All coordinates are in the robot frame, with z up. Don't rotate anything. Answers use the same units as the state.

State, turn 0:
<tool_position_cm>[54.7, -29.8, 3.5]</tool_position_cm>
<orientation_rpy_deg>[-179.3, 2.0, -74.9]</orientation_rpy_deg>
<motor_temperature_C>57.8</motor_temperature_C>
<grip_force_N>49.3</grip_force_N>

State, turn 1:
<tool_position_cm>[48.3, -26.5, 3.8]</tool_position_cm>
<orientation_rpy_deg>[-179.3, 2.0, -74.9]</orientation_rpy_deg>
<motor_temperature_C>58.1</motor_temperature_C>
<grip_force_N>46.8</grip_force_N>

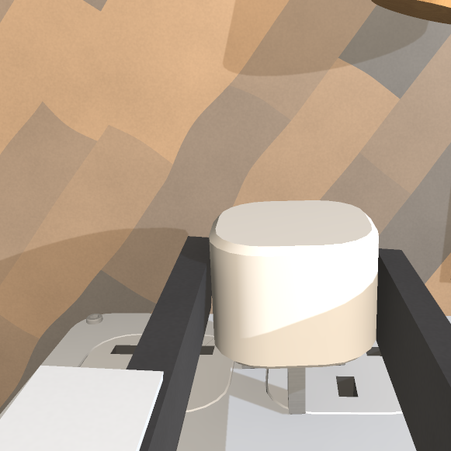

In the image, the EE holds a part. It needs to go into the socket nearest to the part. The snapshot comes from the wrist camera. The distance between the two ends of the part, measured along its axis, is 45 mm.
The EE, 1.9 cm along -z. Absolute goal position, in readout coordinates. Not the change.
[48.3, -26.5, 1.9]
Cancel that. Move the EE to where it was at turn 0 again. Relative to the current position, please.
[6.4, -3.3, -0.3]
